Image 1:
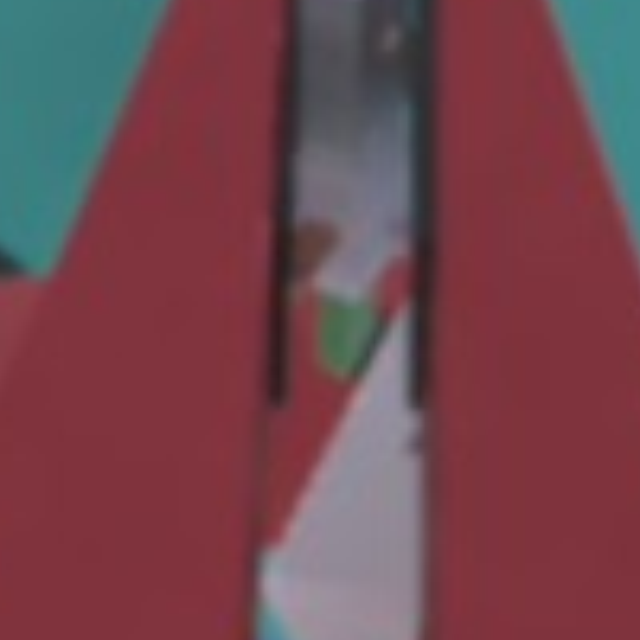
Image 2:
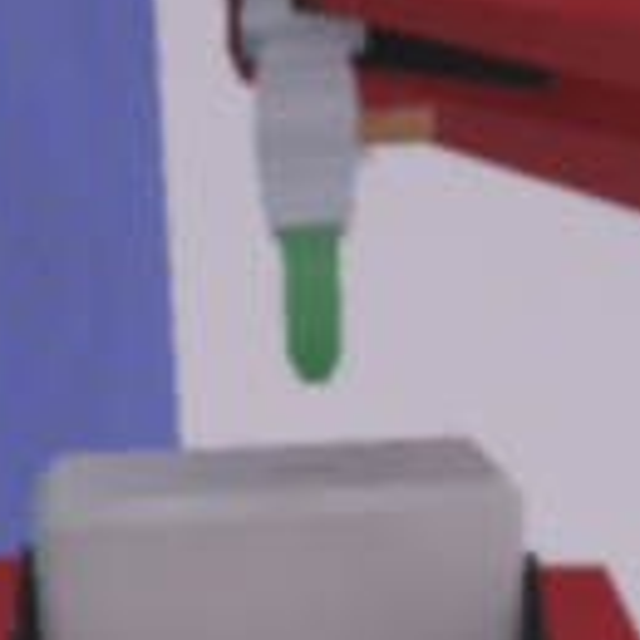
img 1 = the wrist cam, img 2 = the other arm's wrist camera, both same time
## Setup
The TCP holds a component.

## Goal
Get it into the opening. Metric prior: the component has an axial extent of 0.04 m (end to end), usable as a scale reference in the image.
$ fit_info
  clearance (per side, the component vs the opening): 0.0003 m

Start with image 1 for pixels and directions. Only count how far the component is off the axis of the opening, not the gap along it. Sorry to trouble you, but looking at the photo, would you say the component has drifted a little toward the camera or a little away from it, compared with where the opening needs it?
away
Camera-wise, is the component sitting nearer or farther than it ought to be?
farther
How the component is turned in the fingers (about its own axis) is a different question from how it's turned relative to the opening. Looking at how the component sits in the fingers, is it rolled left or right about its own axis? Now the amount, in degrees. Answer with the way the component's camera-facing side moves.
Hard to tell from this view: probably between 30° left and 2° left. I'd look again from closer, or from another side.
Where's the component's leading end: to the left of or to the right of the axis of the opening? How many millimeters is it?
Left, 4.0 mm
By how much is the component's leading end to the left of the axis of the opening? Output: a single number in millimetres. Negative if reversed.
4.0
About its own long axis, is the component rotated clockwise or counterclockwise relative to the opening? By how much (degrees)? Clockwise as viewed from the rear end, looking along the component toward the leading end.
Can't tell exactly from this view: probably between 11° clockwise and 18° counterclockwise. A closer look or another angle would help.
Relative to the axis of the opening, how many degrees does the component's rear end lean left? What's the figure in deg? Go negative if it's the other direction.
-16
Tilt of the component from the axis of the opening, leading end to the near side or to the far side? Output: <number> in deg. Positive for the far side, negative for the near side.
14
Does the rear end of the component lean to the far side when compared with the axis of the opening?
No
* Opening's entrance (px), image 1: (432, 430)
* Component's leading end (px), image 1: (344, 366)
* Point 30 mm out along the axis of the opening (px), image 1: (297, 114)
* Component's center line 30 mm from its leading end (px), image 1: (354, 62)
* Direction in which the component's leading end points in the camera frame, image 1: [-0.01, 0.59, 0.81]
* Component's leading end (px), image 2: (315, 383)
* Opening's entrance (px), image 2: (301, 469)
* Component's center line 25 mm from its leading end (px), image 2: (302, 36)
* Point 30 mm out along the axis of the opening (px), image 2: (292, 44)
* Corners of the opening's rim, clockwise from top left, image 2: (268, 467), (330, 464), (333, 472), (271, 475)
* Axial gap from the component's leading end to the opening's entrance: 7.3 mm
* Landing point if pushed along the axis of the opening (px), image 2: (317, 481)
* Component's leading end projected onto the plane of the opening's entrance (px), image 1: (375, 435)
